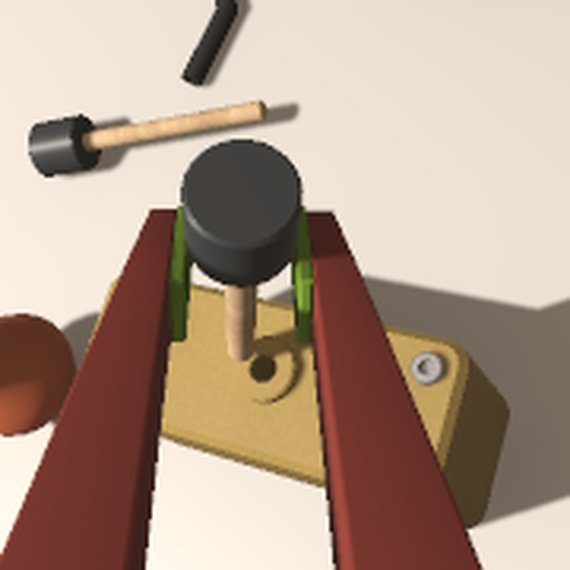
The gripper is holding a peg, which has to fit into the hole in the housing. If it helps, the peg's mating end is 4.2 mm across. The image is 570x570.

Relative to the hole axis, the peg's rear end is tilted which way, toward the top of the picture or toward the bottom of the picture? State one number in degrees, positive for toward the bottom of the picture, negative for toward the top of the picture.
-1
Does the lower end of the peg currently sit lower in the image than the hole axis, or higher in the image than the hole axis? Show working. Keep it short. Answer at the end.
Leading end at (241, 349), hole at (263, 367)
Gap along the axis ≈ 2.7 mm
Pushed straight in, it lands at (247, 354)
Its miss has a component of 15.6 px toward the top of the picture
Scale that way ≈ 6.19 px/mm
Offset = 15.6 / 6.19 = 2.5 mm
Final answer: higher
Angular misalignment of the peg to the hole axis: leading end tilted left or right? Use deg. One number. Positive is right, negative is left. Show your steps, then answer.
Leading end at (241, 349)
50 mm back along its center line: (241, 214)
If it were straight, that would be at (64, 235)
The difference has a component of 161.9 px right
At about 8.1 px/mm, that's 161.9 / 8.1 = 20.0 mm
Its rear end leans asin(20.0 / 50) = 24° that way, so its leading end points left
Final answer: -24
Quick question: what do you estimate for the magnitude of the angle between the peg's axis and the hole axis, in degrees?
24 degrees
